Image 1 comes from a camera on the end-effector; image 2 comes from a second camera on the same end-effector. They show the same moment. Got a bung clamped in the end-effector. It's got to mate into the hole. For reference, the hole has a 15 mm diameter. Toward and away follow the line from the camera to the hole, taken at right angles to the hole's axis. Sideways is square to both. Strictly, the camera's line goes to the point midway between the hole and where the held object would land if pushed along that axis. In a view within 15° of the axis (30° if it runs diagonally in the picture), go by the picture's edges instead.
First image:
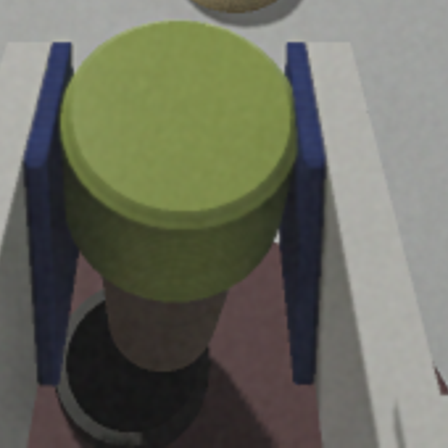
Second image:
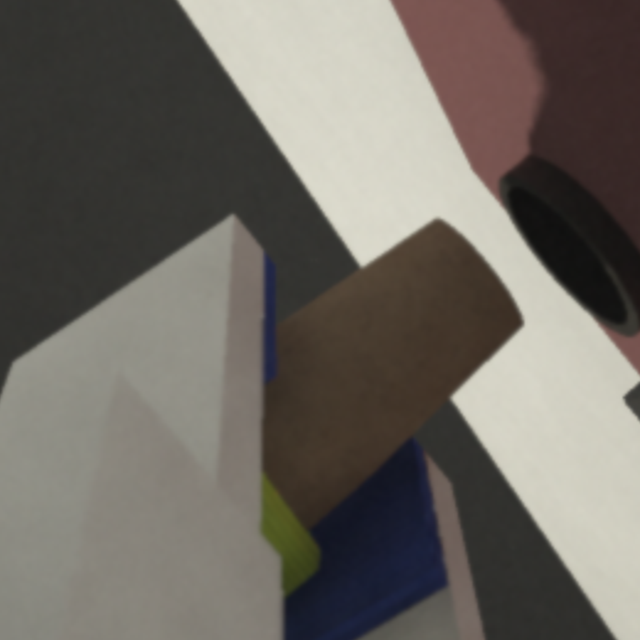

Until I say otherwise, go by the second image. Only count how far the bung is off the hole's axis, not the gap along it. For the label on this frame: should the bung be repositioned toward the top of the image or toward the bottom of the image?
Bottom

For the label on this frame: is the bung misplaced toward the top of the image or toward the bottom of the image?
Top

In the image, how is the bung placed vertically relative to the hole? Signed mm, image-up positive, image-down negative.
+3.6 mm
